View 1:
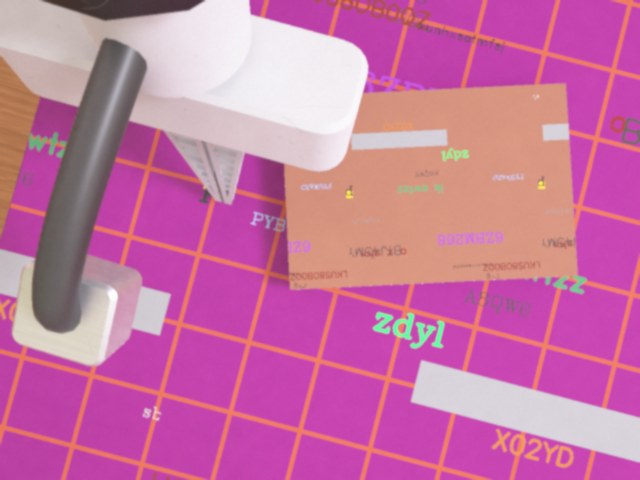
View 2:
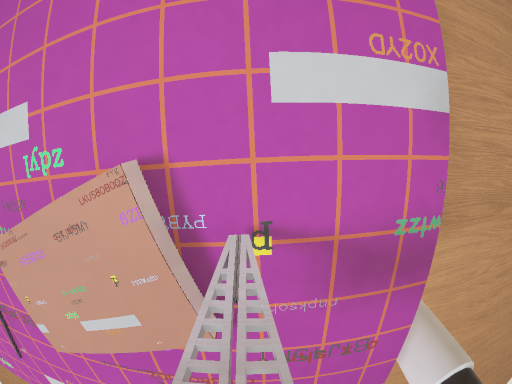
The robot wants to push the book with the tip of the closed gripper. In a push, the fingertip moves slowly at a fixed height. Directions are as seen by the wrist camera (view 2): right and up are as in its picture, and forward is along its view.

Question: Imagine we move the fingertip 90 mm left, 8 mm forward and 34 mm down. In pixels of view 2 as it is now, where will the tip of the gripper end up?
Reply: (109, 278)

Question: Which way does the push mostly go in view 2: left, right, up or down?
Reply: left

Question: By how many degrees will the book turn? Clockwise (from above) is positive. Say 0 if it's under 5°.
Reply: 0
